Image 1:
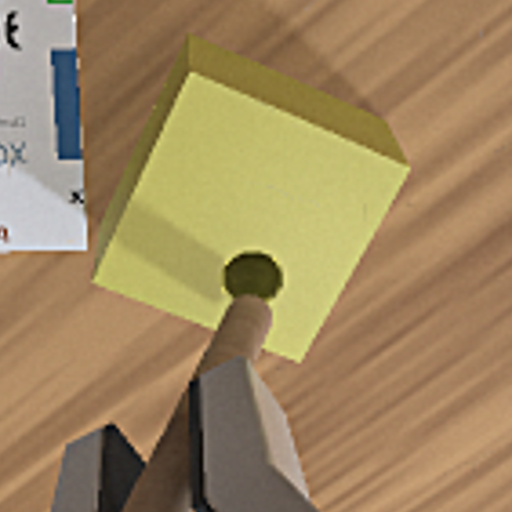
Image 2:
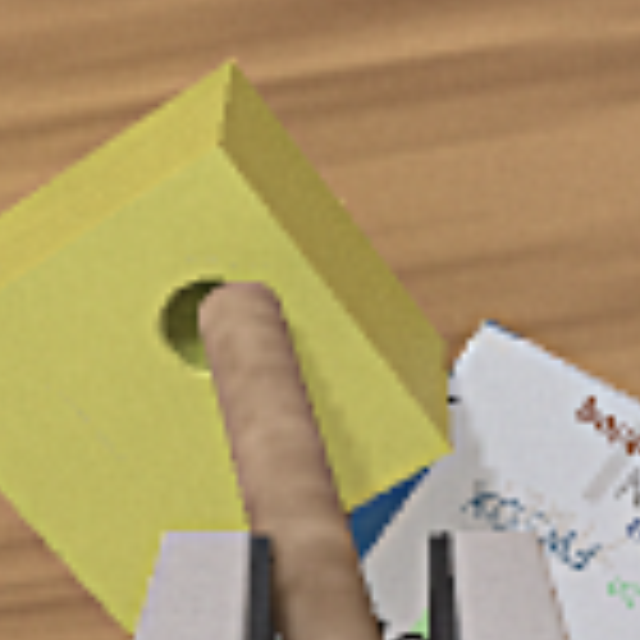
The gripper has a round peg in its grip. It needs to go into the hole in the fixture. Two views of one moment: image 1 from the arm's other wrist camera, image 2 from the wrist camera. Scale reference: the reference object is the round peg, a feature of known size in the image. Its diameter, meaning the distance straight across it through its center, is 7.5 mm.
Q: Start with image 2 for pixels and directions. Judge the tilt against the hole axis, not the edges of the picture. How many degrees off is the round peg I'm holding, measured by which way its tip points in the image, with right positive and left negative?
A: -13.2°
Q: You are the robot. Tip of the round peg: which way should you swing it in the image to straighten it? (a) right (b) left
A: a
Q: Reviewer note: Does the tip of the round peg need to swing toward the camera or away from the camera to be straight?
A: The tip needs to swing 8.4° away from the camera.
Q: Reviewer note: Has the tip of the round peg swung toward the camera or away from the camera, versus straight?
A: The tip has swung 8.4° toward the camera.
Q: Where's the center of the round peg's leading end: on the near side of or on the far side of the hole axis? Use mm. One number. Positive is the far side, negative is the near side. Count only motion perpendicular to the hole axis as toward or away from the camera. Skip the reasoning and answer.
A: -4
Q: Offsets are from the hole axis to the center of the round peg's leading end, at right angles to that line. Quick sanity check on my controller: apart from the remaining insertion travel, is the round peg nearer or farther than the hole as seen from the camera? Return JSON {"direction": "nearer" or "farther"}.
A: {"direction": "nearer"}
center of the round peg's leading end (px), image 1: x=249, y=316
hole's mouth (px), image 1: x=251, y=279
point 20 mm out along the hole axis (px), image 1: x=260, y=343
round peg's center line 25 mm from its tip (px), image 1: x=212, y=395
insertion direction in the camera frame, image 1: [0.00, -0.49, 0.87]
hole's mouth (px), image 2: x=213, y=329
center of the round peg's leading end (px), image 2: x=240, y=314
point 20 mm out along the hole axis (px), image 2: x=198, y=443
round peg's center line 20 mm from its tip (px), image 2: x=281, y=463
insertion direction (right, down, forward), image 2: [0.00, -0.49, 0.87]
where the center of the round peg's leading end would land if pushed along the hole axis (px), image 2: x=242, y=293
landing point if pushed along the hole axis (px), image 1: x=248, y=303
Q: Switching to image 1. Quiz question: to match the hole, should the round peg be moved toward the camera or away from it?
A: Toward it
